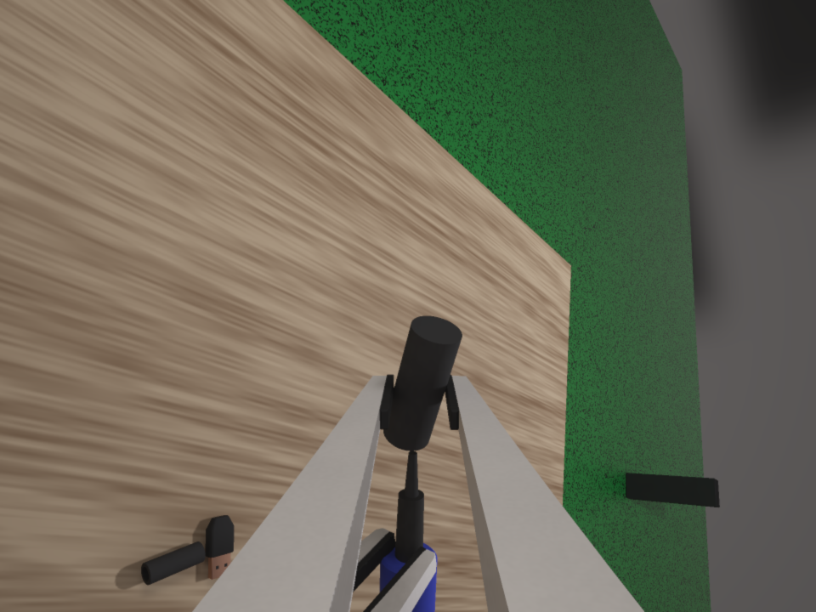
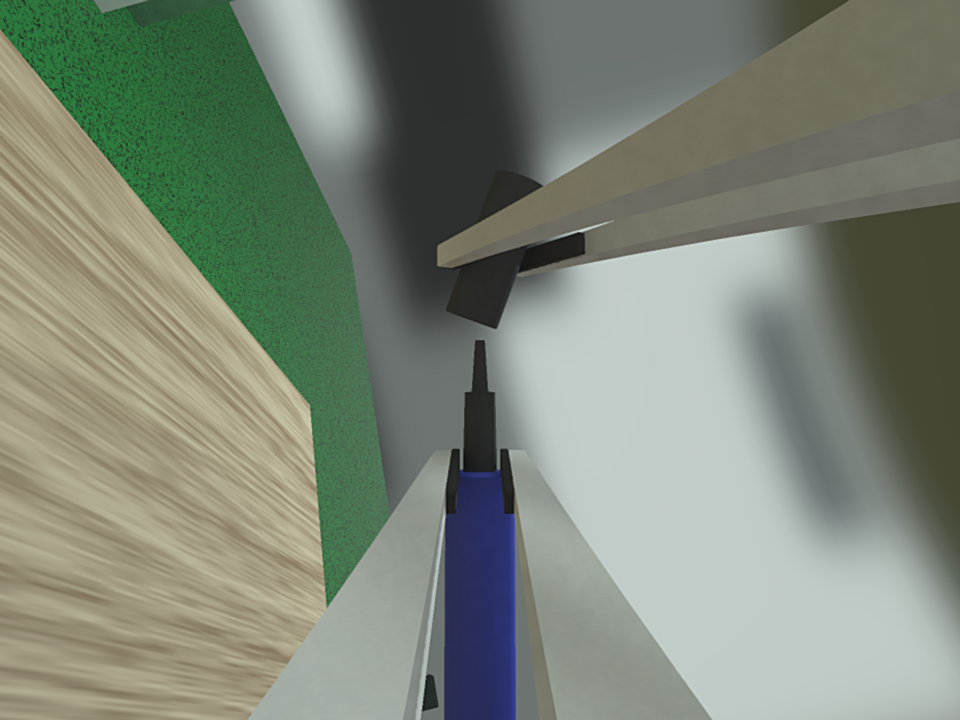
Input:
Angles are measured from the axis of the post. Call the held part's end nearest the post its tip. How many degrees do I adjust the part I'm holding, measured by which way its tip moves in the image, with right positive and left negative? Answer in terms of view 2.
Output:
20°
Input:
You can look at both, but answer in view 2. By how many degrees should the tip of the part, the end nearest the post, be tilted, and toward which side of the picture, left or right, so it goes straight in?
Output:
20° to the right
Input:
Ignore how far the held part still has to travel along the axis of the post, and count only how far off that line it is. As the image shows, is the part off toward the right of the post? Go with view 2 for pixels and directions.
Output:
No
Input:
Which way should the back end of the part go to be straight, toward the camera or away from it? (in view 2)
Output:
Away from the camera, by 8°.
